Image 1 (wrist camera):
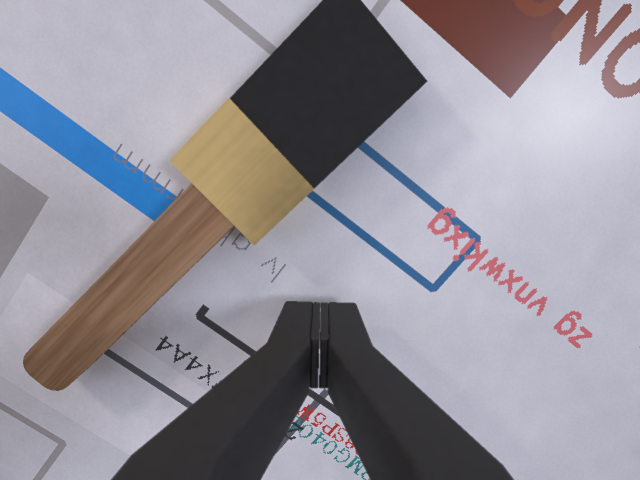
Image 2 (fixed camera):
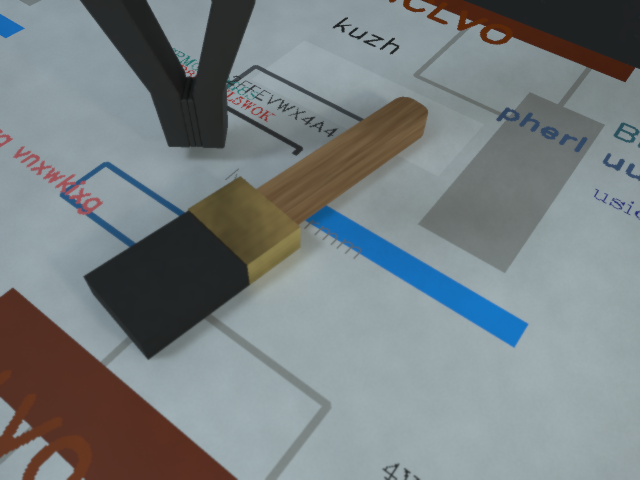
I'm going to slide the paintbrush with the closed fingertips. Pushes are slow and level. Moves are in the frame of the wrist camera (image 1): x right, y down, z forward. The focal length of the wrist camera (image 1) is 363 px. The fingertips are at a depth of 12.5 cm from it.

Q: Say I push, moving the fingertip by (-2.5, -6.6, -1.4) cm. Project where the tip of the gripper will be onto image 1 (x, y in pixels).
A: (237, 117)

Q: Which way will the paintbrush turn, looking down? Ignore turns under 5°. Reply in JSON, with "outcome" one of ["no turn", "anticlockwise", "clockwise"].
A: {"outcome": "anticlockwise"}

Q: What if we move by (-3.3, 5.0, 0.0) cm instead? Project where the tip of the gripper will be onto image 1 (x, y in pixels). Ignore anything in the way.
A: (225, 467)

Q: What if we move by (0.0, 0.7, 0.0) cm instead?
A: (320, 344)

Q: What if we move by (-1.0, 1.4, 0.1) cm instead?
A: (290, 362)

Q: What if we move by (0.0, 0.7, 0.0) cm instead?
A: (320, 342)

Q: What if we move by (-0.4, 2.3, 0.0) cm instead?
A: (309, 389)
